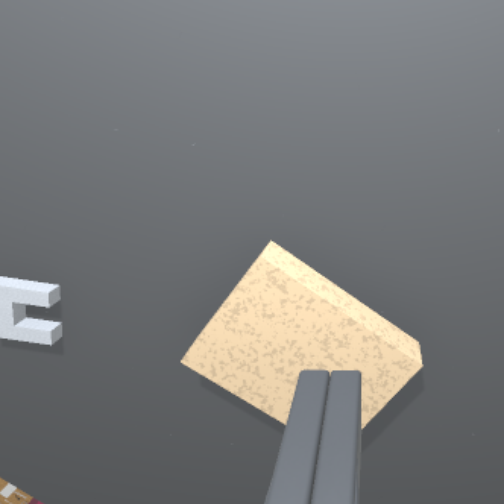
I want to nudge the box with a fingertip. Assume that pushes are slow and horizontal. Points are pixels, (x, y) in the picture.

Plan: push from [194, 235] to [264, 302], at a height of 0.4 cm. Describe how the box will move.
It slides along with almost no turn.
